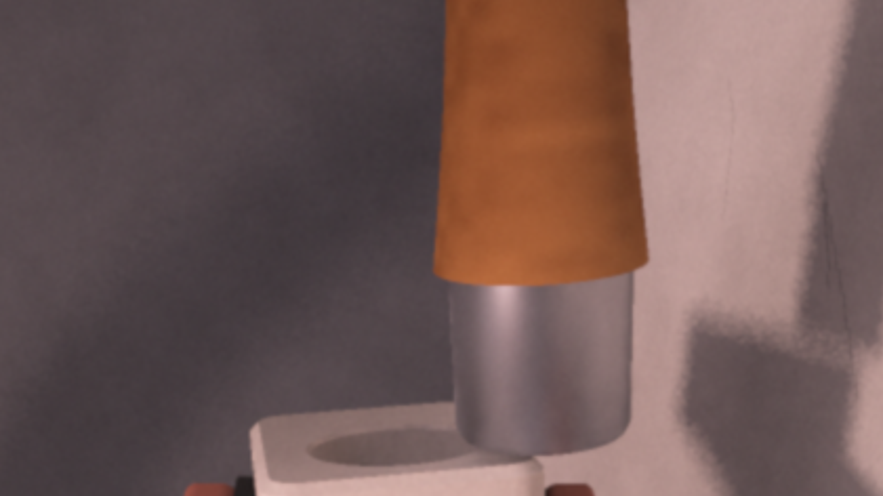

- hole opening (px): [395, 443]
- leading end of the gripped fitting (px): [542, 427]
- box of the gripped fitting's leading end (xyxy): [460, 403, 626, 456]
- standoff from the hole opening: 2 mm
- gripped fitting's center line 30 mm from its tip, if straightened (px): [540, 133]
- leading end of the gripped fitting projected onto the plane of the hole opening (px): [542, 442]
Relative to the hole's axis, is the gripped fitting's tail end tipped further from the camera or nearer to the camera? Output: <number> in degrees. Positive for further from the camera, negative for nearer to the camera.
-6
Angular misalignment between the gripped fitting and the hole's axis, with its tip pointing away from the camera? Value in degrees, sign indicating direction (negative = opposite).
6
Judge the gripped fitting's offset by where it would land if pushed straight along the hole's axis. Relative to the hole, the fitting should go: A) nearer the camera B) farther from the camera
B
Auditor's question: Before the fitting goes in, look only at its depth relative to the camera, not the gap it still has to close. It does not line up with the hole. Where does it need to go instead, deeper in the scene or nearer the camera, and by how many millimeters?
Deeper in the scene, 2 mm
